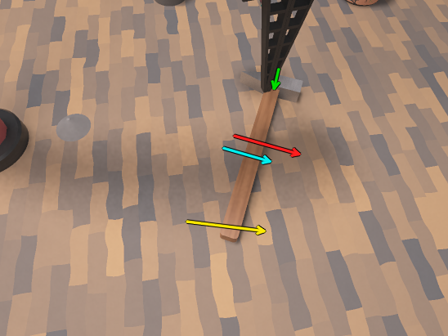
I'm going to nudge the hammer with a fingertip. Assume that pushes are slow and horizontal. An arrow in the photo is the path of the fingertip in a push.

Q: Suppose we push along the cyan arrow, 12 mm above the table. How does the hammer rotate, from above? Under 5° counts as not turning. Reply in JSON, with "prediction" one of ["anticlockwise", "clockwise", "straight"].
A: {"prediction": "anticlockwise"}
